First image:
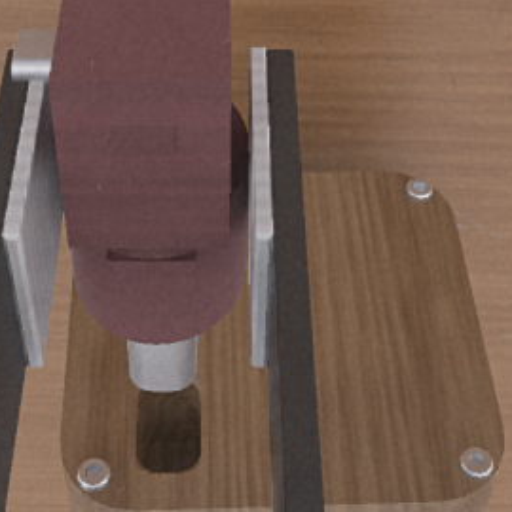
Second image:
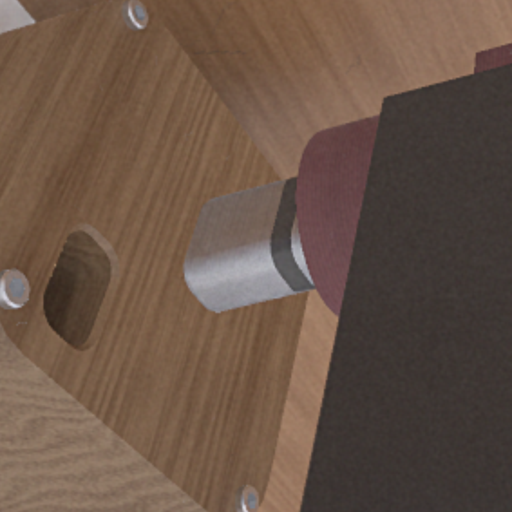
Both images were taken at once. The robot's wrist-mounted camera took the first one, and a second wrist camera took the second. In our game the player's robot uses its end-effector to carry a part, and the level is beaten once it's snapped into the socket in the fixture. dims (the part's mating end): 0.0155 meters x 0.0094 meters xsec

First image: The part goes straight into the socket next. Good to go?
Yes. It's lined up and straight, so guide it straight in.

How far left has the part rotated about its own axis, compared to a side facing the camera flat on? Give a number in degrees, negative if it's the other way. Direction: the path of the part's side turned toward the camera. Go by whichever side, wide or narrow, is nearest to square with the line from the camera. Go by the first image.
4
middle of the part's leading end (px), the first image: [164, 346]
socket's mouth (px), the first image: [168, 421]
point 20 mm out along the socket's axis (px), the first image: [164, 345]
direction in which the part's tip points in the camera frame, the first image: [0.00, 0.76, 0.65]
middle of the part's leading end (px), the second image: [211, 255]
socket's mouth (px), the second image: [83, 285]
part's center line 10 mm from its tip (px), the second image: [279, 238]
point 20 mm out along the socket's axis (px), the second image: [213, 254]
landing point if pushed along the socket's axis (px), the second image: [83, 286]
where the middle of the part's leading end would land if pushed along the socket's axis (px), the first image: [168, 421]
